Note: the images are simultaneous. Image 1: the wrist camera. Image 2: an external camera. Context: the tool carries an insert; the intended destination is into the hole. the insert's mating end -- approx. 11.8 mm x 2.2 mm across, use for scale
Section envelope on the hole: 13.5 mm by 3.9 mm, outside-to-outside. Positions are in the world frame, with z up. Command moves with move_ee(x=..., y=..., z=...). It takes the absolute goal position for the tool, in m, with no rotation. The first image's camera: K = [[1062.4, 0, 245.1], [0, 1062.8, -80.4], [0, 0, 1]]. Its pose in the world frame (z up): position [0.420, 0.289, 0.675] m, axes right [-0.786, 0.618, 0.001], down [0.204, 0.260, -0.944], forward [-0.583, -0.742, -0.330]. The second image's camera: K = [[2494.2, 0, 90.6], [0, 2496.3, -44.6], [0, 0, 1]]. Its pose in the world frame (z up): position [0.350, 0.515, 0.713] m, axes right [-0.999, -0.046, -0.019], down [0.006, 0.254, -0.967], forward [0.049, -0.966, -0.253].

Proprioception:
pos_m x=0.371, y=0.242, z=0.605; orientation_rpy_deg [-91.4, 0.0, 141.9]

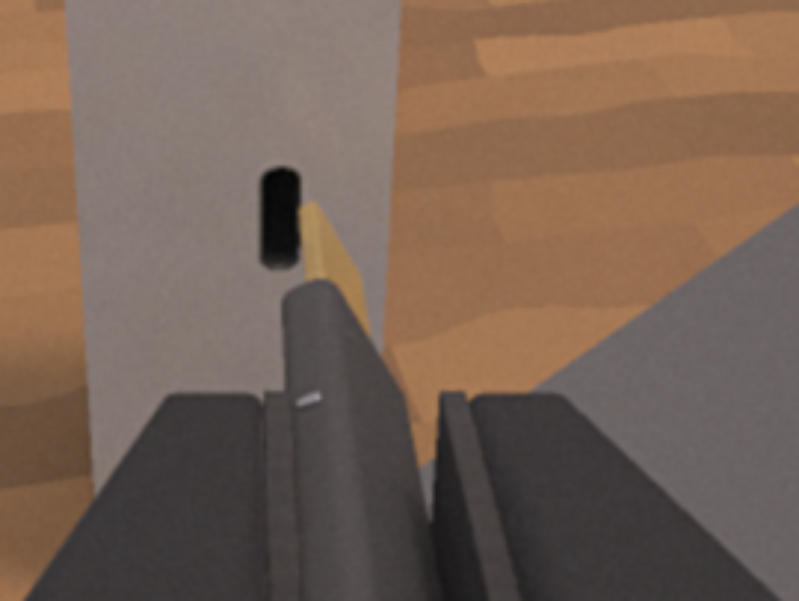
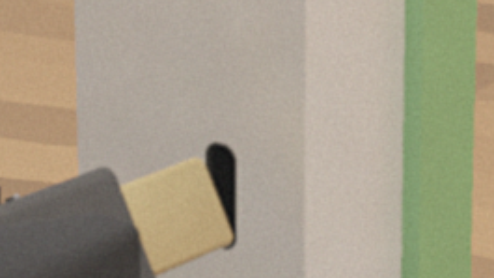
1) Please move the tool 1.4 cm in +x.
move_ee(x=0.385, y=0.242, z=0.605)
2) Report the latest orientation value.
[-91.4, 0.0, 141.9]
